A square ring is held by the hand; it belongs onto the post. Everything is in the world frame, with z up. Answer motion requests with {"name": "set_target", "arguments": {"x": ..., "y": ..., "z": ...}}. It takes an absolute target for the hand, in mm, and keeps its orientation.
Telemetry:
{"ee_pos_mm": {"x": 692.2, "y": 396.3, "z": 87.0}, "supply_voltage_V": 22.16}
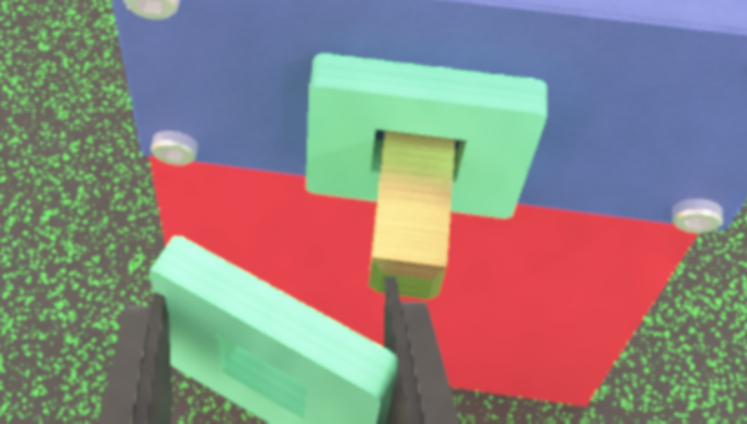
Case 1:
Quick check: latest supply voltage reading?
22.16 V
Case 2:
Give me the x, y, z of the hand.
{"x": 692.2, "y": 396.3, "z": 87.0}
